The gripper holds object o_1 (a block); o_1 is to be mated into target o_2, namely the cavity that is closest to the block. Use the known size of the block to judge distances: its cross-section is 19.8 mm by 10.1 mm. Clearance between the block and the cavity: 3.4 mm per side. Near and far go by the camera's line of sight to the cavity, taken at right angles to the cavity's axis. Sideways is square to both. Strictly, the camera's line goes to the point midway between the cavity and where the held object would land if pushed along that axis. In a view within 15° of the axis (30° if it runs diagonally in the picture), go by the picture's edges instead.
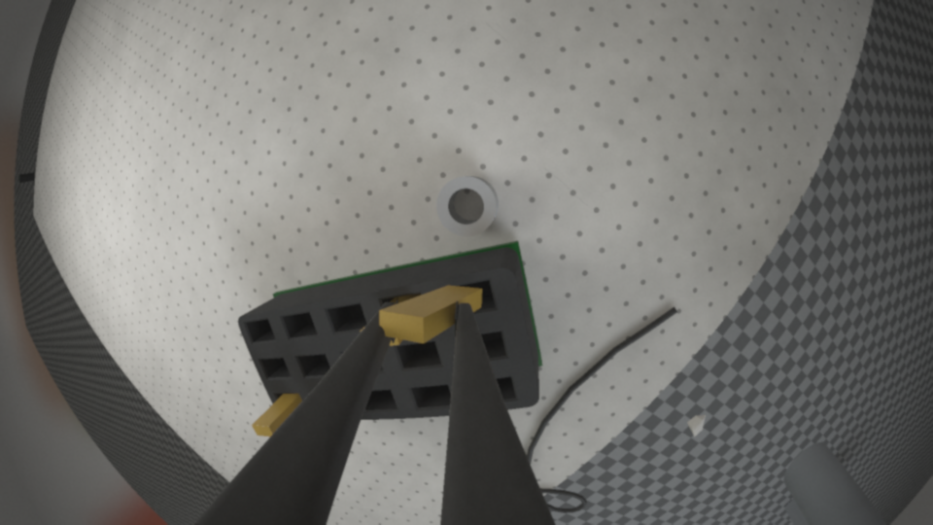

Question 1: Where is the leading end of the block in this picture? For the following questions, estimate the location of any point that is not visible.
(464,296)
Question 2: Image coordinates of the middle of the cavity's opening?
(469,298)
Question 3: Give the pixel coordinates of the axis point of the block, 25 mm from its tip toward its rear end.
(446,305)
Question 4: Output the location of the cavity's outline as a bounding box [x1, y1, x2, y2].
[444, 280, 495, 315]
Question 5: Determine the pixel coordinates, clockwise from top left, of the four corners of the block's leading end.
(448,285), (482,288), (481,307), (447,303)
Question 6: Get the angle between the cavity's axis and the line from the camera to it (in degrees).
21
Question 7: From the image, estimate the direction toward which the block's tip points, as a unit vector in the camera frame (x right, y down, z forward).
[0.36, -0.09, 0.93]
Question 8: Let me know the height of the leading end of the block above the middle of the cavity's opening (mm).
9.9
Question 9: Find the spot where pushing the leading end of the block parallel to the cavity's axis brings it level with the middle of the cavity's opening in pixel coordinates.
(467,290)
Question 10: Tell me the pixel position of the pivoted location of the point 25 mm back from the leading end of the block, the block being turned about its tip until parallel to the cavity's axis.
(456,312)
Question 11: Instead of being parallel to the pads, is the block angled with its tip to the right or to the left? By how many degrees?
20° right
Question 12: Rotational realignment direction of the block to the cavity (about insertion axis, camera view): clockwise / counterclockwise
counterclockwise
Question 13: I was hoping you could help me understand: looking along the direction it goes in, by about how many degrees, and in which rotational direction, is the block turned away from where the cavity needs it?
14° clockwise
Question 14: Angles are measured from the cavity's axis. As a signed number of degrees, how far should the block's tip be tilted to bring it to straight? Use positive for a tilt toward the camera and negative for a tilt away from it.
+3°
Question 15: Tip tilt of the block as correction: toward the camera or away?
As correction, the tip should be tilted 3° toward the camera.
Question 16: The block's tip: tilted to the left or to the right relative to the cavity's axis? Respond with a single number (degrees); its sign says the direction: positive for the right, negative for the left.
14
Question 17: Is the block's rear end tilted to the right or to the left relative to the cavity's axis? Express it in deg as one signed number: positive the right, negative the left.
-14
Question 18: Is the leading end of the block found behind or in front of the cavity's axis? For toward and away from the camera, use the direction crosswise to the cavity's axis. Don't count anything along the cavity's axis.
In front
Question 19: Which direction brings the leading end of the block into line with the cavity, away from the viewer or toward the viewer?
Away
